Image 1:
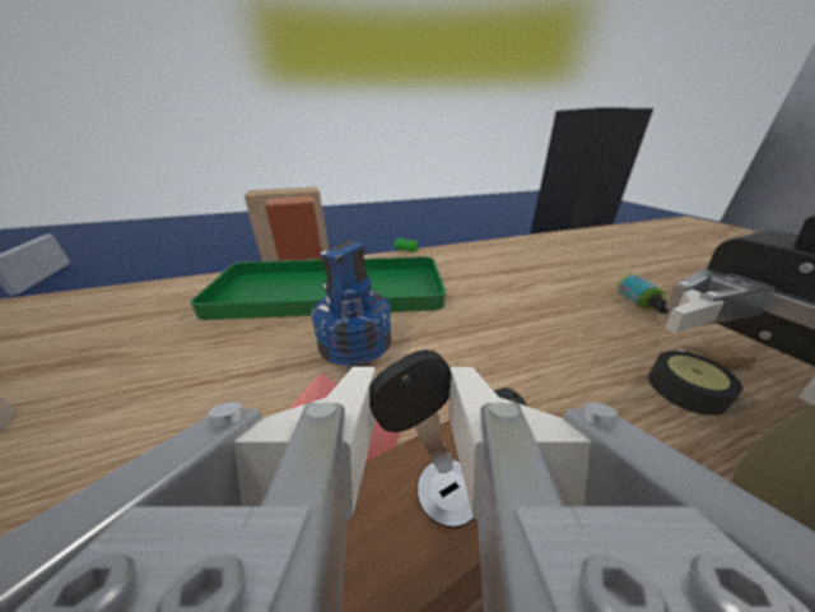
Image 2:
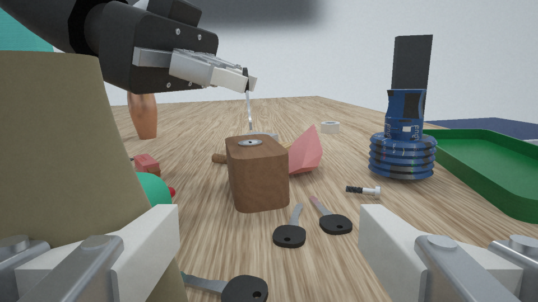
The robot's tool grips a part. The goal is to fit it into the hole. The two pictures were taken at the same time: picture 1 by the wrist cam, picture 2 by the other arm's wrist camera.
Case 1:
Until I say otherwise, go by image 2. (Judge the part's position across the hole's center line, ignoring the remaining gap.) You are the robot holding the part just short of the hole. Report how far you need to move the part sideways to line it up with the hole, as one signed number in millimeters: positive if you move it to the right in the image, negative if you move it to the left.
-1 mm

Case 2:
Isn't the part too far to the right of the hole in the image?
Yes

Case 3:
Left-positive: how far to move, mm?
1 mm

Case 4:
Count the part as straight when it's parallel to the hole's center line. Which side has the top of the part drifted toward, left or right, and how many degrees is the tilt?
Left, 2°

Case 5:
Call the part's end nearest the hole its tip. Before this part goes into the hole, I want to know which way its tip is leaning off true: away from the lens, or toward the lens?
Toward the lens

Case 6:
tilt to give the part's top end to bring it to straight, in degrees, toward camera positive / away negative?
+17°

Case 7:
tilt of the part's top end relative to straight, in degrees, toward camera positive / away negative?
-17°
